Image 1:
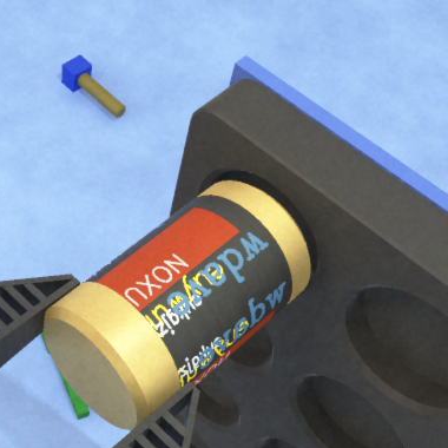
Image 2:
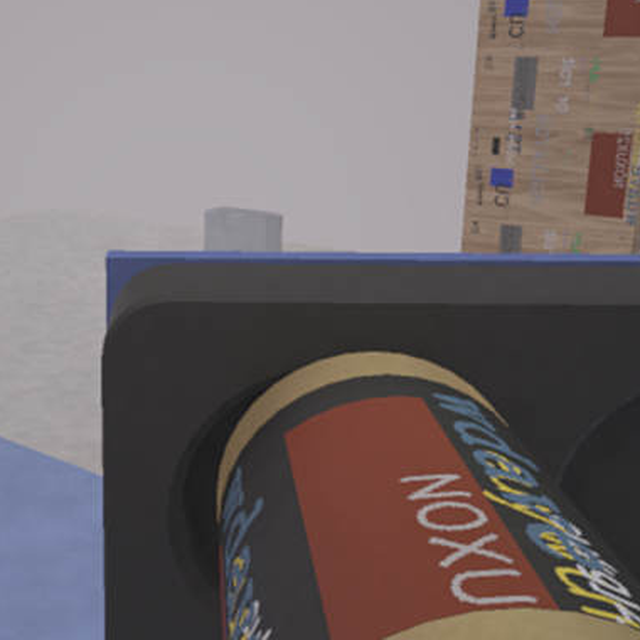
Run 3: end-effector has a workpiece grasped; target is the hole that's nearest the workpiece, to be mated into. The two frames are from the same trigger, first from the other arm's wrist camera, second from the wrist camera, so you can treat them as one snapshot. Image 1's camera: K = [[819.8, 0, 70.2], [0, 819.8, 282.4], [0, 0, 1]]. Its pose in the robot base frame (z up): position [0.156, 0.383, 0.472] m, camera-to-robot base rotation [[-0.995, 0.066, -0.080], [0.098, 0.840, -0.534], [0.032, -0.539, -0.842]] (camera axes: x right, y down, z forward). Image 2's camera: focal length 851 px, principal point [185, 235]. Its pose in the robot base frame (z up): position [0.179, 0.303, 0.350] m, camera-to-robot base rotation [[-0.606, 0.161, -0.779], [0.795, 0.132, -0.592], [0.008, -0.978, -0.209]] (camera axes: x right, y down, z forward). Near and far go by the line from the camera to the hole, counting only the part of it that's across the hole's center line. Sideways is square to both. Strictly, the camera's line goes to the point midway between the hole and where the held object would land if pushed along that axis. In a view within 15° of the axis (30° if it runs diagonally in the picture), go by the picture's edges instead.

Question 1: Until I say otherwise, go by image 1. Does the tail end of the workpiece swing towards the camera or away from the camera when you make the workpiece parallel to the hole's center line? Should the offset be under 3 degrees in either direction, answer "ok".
ok
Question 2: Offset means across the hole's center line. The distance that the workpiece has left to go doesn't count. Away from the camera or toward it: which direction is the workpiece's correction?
Away from the camera.
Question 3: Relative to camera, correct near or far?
Far
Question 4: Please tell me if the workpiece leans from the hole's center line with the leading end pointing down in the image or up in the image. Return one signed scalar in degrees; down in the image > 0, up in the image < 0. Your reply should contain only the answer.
0.8
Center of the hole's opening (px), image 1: [255, 233]
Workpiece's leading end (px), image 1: [258, 236]
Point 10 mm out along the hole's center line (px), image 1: [231, 253]
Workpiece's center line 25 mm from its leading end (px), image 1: [193, 289]
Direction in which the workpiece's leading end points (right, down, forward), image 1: [0.74, -0.55, 0.38]
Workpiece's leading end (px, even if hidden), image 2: [364, 485]
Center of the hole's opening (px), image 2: [326, 516]
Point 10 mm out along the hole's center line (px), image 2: [340, 560]
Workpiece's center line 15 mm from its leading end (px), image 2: [391, 555]
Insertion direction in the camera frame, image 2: [0.00, -0.21, 0.98]
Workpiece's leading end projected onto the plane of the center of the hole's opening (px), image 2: [355, 465]
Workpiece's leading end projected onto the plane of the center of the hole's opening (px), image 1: [271, 225]
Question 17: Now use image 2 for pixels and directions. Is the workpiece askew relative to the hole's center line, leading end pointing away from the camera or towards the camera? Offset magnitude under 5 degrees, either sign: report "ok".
ok
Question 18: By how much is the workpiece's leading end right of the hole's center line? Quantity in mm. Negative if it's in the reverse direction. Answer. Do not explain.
5.8
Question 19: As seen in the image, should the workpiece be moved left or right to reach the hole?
Left
